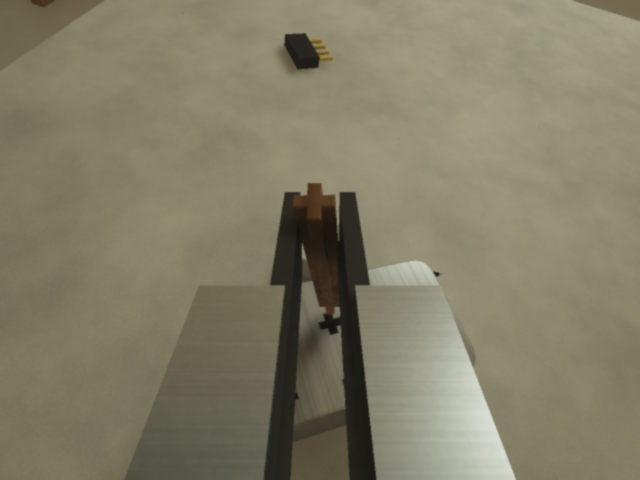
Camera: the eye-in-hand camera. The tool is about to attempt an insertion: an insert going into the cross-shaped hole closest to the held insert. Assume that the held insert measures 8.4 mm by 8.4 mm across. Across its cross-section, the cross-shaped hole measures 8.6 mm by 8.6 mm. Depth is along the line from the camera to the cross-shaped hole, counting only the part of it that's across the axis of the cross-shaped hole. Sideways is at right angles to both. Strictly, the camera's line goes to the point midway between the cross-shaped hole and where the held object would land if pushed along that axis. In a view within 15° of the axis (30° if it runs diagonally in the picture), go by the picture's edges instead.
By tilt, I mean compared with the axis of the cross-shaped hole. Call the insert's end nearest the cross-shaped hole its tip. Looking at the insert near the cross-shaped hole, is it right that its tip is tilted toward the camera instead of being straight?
No

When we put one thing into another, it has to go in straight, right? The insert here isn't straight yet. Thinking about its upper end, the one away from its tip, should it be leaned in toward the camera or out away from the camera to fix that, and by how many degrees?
Out away from the camera, 16 degrees.

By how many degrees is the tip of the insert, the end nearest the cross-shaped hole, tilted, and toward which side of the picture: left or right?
7° to the right

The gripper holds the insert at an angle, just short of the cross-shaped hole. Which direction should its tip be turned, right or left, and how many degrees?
Left, 7 degrees

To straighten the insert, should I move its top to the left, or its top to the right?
Top to the right

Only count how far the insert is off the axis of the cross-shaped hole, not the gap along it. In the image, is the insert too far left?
Yes

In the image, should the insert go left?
No

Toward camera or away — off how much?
3 mm away from the camera.

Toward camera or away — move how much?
3 mm toward the camera.

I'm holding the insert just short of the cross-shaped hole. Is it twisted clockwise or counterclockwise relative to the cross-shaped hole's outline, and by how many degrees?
Clockwise, 18 degrees.

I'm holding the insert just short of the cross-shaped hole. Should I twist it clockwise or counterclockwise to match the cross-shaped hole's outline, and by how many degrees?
Counterclockwise, 18 degrees.
